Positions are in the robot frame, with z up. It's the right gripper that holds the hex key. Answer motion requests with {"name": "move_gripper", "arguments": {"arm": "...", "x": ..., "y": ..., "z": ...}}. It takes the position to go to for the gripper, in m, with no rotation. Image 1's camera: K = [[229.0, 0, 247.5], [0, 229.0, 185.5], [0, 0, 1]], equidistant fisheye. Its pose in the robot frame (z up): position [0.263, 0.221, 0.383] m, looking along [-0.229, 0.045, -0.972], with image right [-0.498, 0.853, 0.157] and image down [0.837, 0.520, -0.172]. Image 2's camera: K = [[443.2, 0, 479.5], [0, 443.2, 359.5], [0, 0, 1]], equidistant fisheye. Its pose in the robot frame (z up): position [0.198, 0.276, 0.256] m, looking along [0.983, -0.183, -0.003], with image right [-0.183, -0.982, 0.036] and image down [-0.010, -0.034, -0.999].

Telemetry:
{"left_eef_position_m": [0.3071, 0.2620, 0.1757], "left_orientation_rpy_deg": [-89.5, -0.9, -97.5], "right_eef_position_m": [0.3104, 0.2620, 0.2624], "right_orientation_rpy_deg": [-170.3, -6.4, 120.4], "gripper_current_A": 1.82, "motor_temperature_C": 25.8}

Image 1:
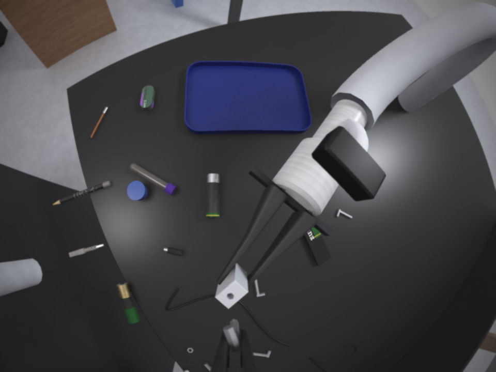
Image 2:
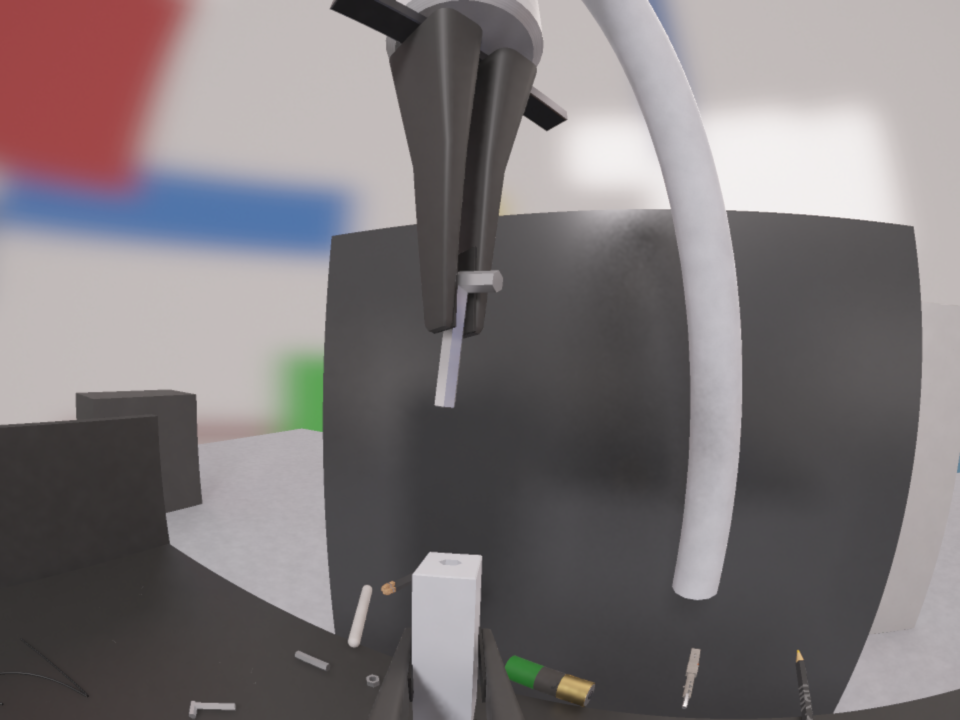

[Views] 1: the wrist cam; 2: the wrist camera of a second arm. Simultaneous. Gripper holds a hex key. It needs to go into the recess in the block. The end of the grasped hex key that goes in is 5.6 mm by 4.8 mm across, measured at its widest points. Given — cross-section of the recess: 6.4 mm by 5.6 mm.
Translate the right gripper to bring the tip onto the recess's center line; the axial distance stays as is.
{"name": "move_gripper", "arguments": {"arm": "right", "x": 0.3128, "y": 0.2588, "z": 0.2618}}

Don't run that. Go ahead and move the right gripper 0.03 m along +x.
{"name": "move_gripper", "arguments": {"arm": "right", "x": 0.3404, "y": 0.2620, "z": 0.2624}}

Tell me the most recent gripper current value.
1.82 A
